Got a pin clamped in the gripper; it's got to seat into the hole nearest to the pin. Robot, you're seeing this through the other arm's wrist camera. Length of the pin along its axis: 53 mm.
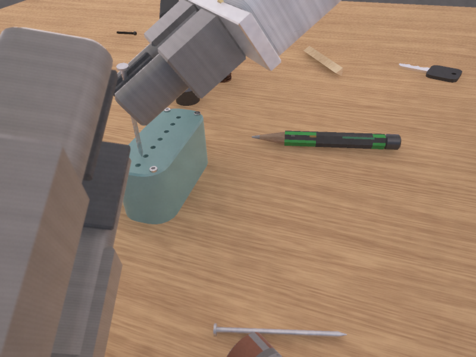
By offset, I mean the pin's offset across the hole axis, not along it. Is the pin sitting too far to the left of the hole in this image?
Yes
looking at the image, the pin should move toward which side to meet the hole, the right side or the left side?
the right side
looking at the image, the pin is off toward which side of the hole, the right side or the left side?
the left side
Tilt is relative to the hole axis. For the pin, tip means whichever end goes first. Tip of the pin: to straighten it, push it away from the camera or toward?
Toward
